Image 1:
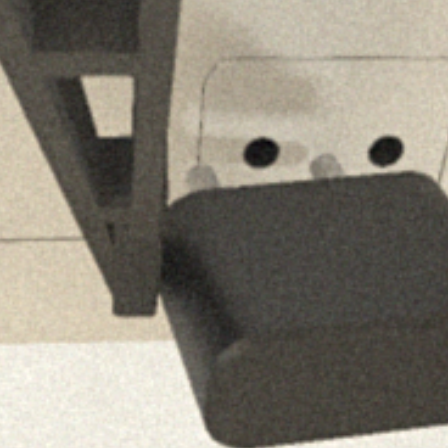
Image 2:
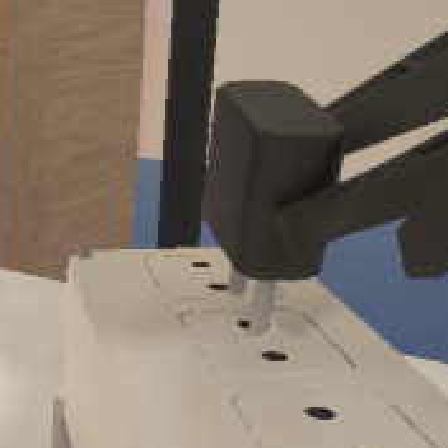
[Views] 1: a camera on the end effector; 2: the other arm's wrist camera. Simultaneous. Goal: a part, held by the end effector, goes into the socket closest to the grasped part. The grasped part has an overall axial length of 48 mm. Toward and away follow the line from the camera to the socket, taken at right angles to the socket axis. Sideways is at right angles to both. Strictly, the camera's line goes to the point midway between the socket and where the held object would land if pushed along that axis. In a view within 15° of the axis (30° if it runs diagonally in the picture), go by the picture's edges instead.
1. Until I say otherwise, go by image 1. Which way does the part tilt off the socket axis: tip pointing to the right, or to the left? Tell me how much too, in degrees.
7 deg left
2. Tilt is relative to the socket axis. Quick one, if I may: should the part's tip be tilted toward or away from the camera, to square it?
Away
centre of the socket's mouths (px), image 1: (323, 152)
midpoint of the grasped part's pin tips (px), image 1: (261, 169)
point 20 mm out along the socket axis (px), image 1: (350, 227)
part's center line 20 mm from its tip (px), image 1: (302, 246)
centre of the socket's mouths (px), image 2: (261, 339)
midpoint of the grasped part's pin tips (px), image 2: (246, 310)
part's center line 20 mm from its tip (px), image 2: (258, 231)
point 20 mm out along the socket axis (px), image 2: (270, 254)
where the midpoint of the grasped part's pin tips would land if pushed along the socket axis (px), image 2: (245, 324)
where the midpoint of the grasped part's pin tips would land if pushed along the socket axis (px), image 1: (258, 157)
